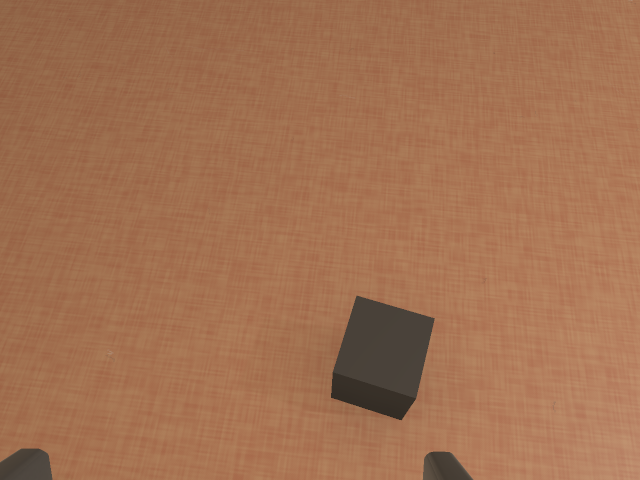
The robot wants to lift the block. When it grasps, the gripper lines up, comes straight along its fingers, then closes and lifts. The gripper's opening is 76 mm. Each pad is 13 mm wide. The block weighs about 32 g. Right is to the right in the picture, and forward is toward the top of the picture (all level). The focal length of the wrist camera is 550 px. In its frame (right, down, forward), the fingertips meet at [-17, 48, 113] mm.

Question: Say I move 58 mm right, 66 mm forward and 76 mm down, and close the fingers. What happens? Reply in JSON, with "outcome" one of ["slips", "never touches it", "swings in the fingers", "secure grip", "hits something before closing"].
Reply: {"outcome": "secure grip"}

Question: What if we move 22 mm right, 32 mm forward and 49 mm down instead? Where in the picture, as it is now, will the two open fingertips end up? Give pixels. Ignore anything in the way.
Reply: [212, 378] and [458, 379]

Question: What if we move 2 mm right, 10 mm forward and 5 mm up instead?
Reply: [63, 419] and [435, 422]

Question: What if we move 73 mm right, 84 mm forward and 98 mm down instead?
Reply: [362, 286] and [538, 288]

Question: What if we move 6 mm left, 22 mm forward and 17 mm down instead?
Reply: [76, 384] and [378, 386]
